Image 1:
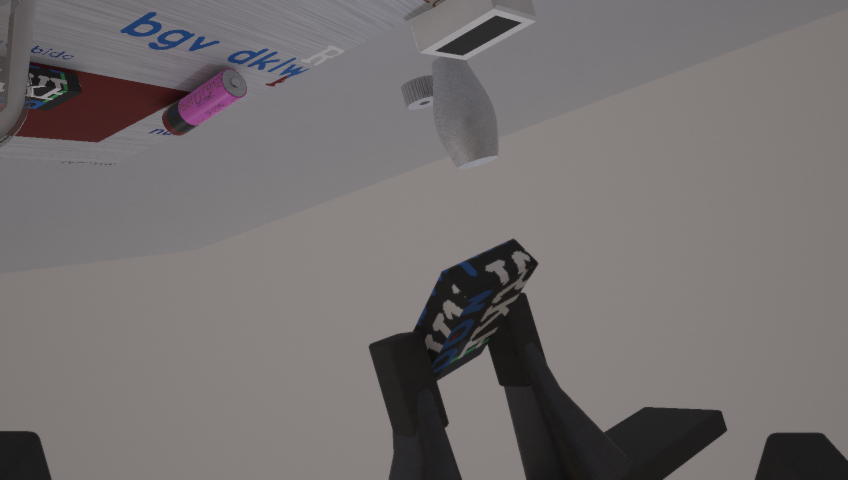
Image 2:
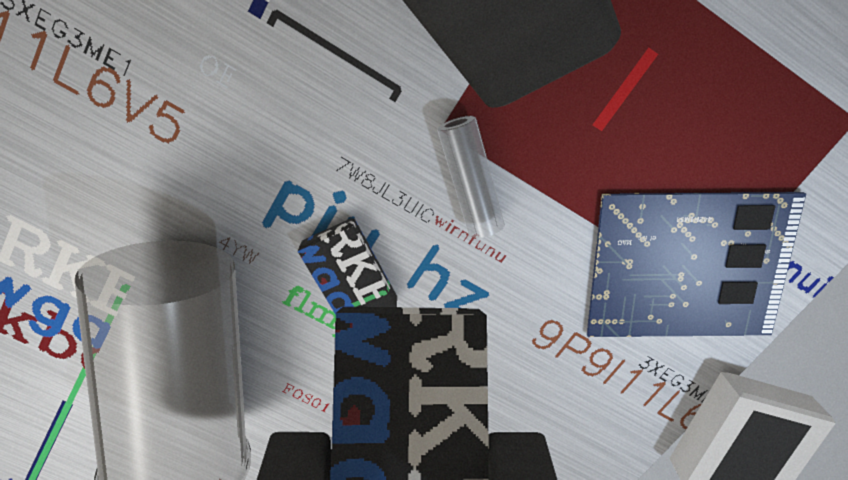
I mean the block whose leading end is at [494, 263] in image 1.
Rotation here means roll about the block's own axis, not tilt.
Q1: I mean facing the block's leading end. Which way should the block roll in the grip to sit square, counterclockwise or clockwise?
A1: Clockwise
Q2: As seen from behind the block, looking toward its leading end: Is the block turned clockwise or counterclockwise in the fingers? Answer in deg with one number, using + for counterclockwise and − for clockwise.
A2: -7
